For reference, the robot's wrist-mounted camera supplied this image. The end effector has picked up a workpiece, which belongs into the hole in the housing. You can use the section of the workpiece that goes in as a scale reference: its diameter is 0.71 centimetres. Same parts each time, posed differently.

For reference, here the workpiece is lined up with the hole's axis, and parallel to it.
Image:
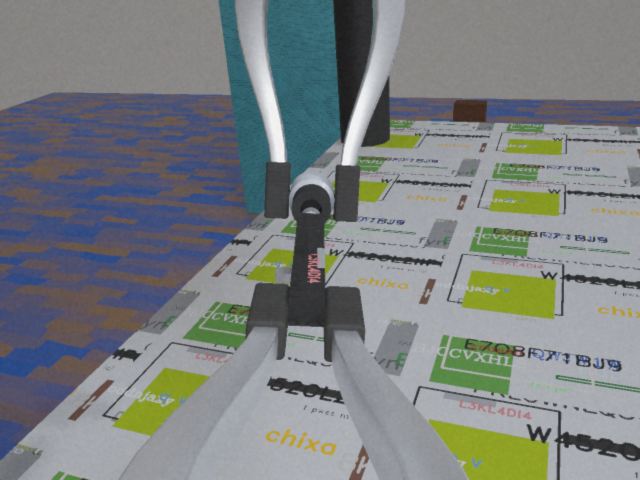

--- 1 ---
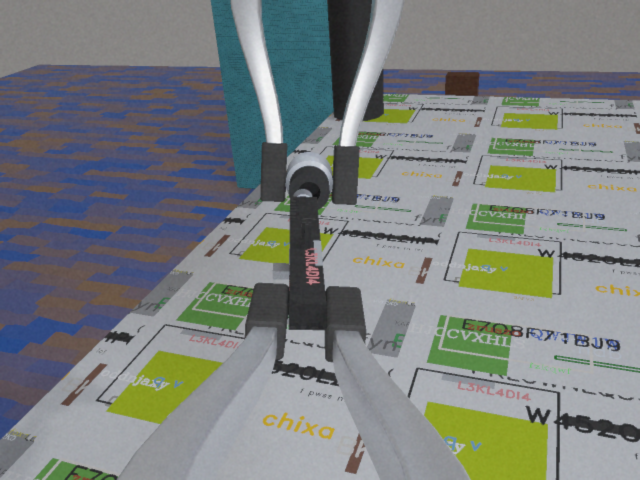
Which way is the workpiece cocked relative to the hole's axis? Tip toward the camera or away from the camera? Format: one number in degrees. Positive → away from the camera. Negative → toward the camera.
-4
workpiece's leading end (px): (302, 197)
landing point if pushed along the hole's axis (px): (302, 194)
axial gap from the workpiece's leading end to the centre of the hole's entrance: 3 mm

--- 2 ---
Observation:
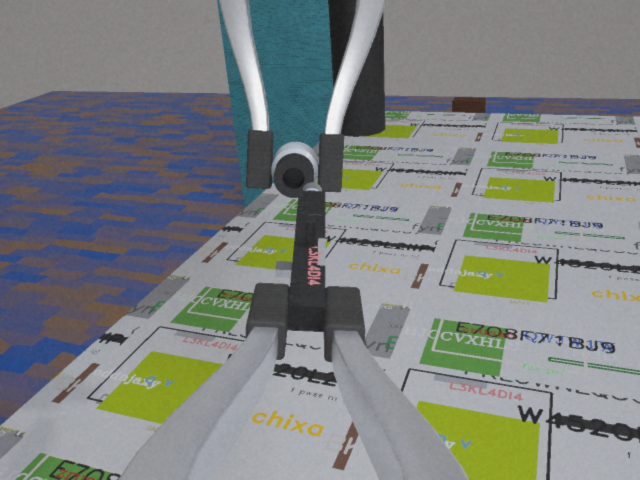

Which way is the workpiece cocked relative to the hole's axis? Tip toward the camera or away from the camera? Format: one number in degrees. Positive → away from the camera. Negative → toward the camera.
-9
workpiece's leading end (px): (312, 191)
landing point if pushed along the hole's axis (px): (312, 185)
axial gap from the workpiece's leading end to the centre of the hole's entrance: 8 mm

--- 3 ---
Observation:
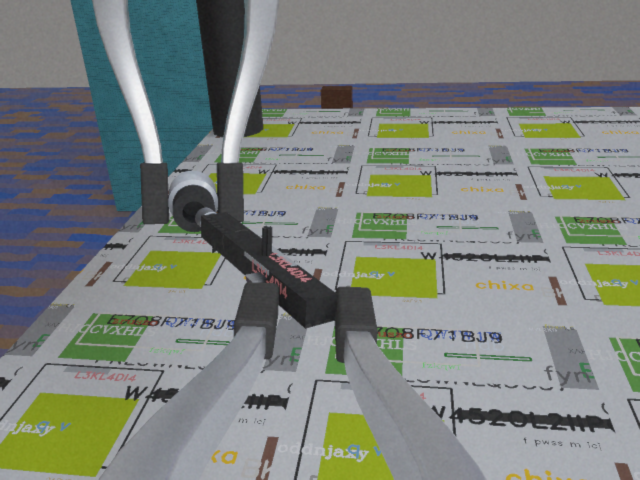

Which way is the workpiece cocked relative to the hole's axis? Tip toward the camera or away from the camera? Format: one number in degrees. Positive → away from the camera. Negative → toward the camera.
-2
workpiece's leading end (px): (204, 217)
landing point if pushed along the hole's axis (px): (203, 213)
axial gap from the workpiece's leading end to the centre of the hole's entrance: 4 mm
